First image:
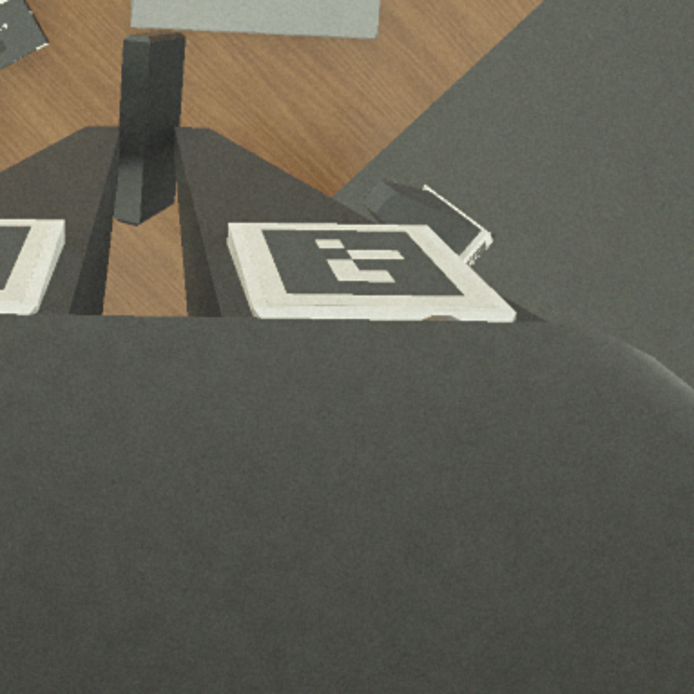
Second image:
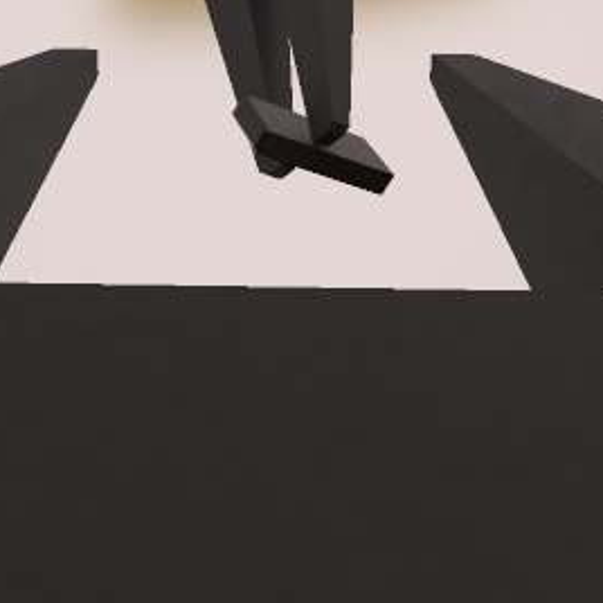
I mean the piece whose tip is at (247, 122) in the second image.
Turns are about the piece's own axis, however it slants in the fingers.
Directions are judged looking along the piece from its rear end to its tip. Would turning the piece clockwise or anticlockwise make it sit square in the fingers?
Anticlockwise

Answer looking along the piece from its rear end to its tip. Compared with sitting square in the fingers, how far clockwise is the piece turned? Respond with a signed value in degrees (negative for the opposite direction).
27.0
